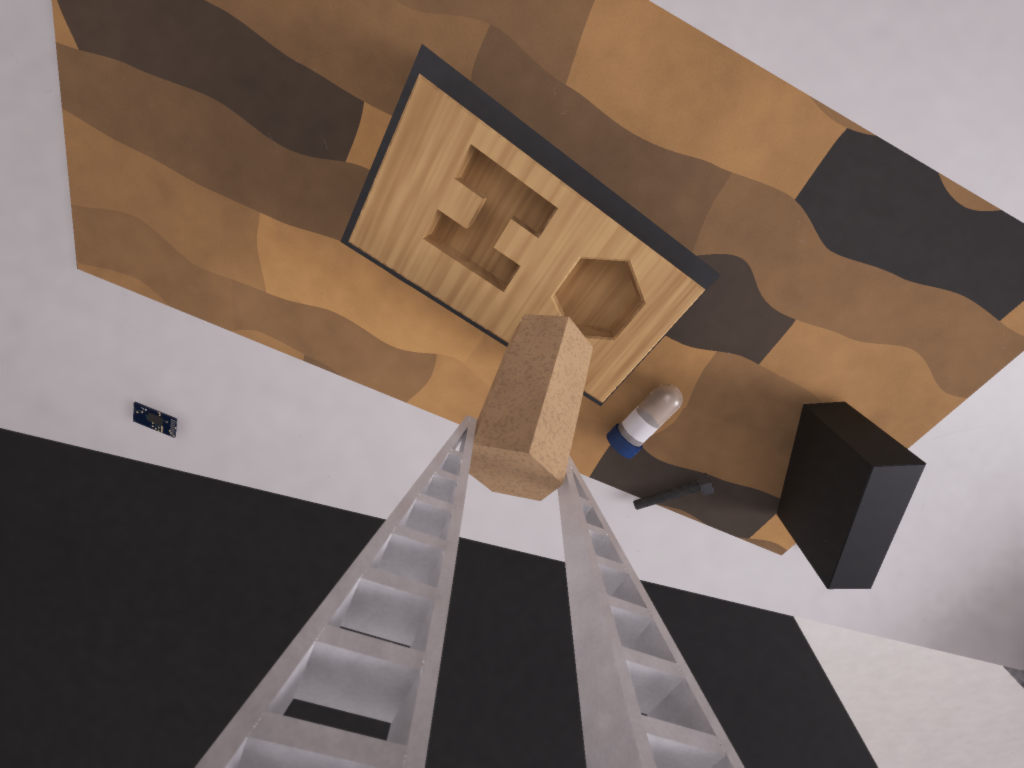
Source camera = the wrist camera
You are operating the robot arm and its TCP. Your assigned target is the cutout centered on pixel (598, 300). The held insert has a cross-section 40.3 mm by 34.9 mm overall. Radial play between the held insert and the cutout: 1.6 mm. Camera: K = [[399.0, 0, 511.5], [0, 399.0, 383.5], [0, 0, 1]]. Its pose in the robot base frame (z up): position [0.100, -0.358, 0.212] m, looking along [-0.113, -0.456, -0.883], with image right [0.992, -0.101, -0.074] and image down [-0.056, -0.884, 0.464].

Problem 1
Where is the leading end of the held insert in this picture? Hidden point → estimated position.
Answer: x=549, y=344
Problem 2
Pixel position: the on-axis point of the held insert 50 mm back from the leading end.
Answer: x=522, y=430
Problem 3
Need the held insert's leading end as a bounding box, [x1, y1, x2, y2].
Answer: [511, 314, 590, 371]
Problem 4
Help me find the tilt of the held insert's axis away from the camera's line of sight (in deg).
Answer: 45 deg
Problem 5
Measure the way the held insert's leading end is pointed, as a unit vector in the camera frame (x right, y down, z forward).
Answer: [0.27, -0.74, 0.61]
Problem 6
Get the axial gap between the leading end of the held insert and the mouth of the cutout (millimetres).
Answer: 18.6 mm
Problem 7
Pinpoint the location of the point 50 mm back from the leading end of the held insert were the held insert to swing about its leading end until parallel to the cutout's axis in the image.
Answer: x=551, y=396
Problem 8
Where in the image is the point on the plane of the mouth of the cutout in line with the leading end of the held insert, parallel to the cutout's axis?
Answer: x=549, y=330
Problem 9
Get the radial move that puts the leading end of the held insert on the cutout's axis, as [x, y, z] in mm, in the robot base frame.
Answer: [24.5, 14.0, 0.0]
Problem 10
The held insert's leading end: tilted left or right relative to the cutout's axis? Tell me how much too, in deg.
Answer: right, 17 deg
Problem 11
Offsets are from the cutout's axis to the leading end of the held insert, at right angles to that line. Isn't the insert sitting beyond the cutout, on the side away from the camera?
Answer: Yes
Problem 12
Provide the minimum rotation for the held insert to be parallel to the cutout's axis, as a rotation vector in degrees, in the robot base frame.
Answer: [-21, 15, 0]
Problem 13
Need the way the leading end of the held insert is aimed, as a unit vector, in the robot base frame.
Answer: [0.25, 0.35, -0.90]
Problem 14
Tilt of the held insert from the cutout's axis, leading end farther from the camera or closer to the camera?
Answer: closer
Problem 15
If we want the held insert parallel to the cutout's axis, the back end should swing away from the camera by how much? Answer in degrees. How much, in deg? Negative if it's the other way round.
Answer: -19
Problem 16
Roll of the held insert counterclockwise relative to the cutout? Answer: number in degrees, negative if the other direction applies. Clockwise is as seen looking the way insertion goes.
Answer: 9
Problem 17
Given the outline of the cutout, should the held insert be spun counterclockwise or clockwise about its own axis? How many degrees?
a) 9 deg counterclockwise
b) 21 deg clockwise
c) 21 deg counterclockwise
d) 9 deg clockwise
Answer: d
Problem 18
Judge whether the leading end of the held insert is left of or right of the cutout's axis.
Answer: left
